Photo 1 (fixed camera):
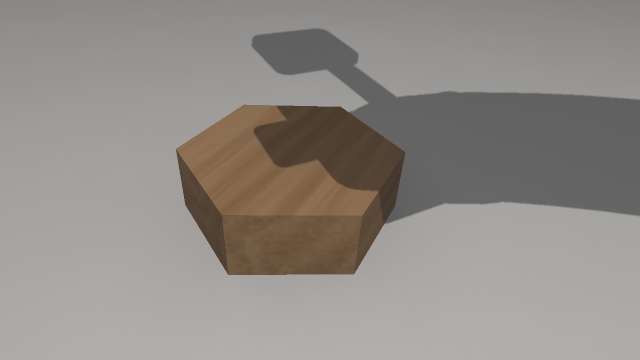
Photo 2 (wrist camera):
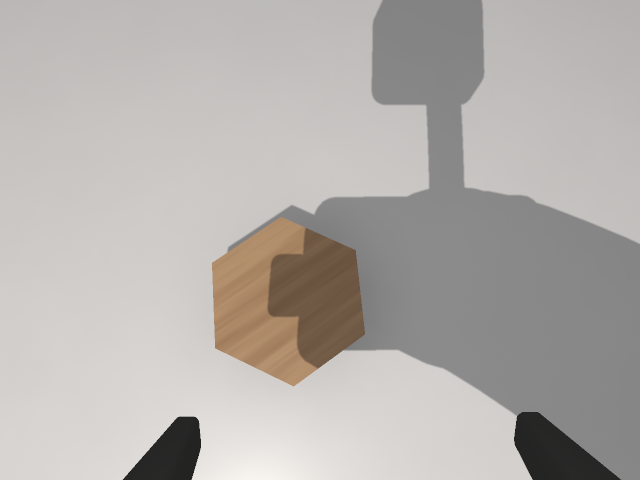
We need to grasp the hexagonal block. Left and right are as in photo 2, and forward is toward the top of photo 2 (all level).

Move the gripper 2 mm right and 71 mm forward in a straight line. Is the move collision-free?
Yes
